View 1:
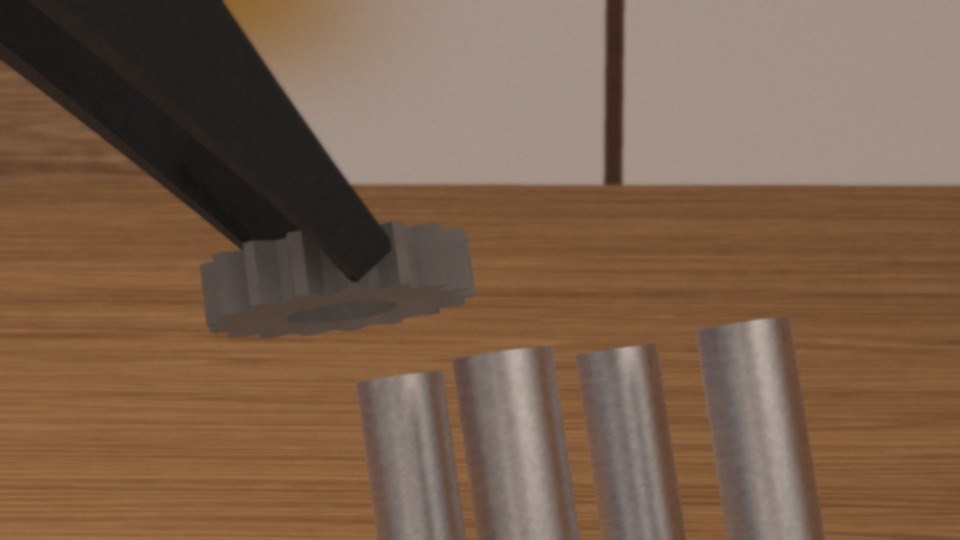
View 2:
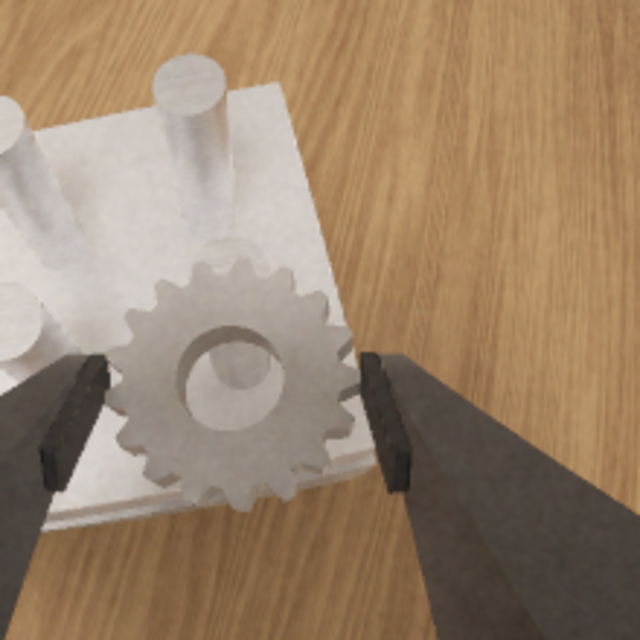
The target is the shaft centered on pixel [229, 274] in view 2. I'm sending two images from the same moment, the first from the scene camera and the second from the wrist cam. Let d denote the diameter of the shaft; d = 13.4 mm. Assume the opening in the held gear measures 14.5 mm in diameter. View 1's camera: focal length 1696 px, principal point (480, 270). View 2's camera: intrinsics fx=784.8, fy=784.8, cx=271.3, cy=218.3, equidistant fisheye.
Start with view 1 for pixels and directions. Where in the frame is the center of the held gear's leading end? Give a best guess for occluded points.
(342, 312)
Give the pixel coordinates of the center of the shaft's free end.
(502, 353)
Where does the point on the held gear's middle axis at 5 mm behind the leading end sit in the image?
(337, 274)
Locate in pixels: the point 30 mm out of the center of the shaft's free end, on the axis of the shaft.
(470, 130)
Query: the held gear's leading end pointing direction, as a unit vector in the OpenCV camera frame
[0.14, 0.98, -0.17]
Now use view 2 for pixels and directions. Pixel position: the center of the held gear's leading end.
(236, 390)
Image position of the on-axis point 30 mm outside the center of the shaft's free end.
(218, 190)
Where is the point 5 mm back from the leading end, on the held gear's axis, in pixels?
(231, 382)
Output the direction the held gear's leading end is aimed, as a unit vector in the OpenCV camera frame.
[0.08, 0.43, 0.90]
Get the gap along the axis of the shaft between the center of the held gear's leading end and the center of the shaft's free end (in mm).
8 mm
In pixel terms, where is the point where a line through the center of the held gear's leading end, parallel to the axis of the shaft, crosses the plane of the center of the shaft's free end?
(238, 401)
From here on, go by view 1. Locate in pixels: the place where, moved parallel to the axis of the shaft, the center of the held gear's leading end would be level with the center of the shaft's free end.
(350, 372)
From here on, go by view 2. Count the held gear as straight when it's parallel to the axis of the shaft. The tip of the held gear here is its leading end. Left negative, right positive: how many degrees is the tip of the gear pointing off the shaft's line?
4°
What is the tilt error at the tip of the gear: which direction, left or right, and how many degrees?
Right, 4°
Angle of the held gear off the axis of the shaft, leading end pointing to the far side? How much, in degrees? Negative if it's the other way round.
-2
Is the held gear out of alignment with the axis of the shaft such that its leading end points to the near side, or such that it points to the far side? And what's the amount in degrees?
Near side, 2 deg
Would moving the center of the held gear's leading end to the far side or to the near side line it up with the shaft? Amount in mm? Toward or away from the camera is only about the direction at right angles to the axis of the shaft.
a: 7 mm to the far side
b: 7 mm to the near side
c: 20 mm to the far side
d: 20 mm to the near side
c
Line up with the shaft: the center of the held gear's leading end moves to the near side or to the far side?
Far side
